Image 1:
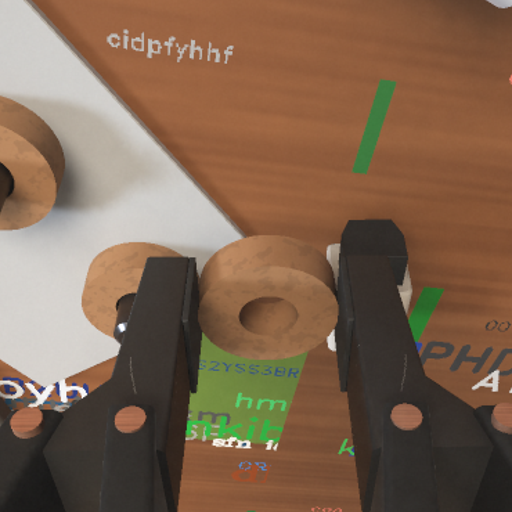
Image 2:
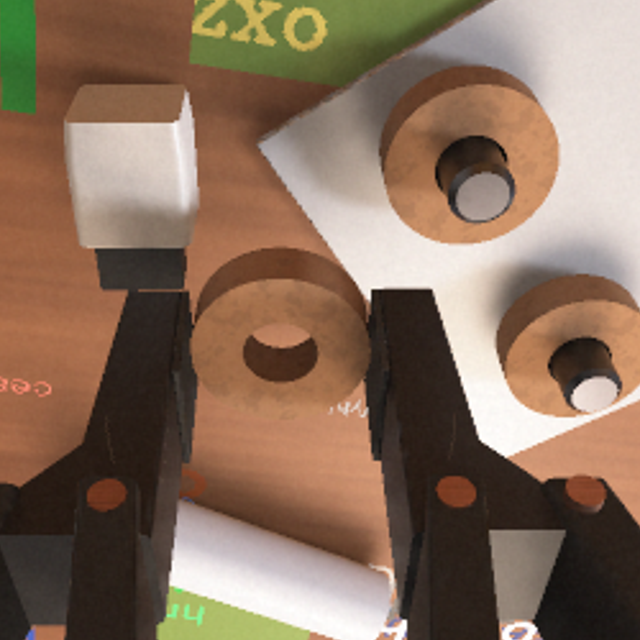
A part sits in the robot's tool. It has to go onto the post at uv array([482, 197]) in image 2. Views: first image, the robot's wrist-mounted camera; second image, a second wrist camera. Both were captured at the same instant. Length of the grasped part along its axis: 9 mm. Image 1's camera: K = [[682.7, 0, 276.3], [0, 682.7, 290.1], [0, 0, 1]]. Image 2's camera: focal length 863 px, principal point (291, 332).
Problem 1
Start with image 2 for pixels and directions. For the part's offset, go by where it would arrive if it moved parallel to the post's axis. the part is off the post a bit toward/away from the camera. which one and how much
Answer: away, 14.0 mm
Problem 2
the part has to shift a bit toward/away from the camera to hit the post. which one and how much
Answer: toward, 14.0 mm
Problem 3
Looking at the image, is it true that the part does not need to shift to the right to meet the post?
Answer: No
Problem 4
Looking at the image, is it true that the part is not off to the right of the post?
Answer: Yes
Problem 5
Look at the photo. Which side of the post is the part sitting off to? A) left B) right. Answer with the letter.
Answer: A
